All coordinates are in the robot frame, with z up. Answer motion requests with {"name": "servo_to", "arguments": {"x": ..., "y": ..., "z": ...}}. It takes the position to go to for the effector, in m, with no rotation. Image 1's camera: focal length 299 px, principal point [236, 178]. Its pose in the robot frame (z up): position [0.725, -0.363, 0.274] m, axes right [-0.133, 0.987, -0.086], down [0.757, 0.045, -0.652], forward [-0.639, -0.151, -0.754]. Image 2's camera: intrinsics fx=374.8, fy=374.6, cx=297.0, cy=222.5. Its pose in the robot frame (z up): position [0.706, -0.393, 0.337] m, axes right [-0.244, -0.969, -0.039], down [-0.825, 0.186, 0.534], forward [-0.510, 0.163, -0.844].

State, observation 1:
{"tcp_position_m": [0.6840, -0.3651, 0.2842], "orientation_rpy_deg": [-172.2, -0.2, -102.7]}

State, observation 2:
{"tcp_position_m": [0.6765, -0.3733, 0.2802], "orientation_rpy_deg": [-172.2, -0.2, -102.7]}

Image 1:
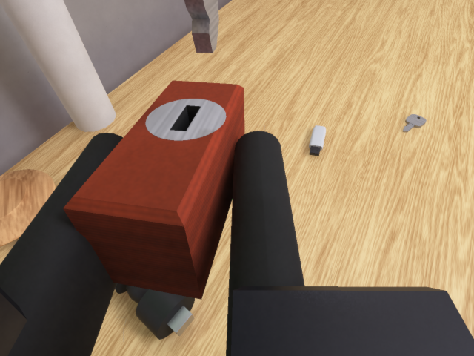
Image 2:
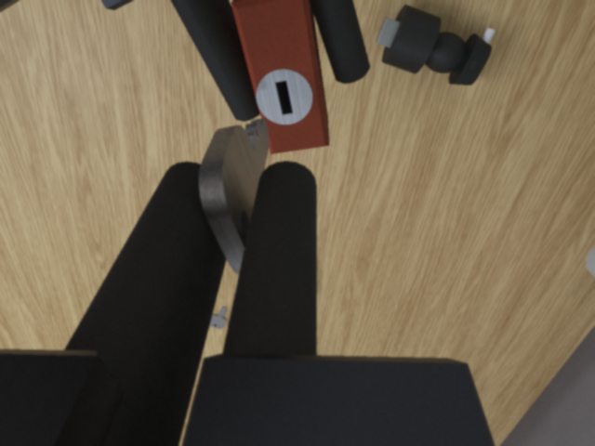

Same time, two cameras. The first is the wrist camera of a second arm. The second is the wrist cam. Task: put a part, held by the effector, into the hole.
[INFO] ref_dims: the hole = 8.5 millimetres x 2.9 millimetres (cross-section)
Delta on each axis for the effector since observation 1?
[-0.0075, -0.0082, -0.0040]
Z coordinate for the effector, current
0.2802 m
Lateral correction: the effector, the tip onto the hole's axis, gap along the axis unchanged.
{"name": "servo_to", "arguments": {"x": 0.6767, "y": -0.3781, "z": 0.2804}}
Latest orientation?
[-172.2, -0.2, -102.7]
